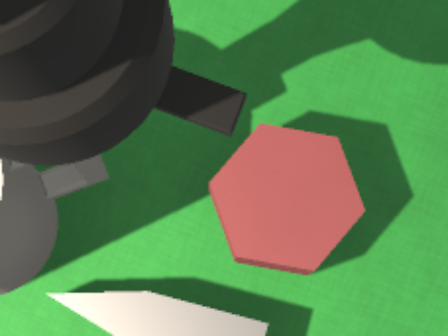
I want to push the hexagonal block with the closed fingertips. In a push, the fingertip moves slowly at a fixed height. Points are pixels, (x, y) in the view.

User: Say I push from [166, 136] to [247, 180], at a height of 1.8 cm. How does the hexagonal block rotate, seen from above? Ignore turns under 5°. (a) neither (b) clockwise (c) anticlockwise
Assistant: a
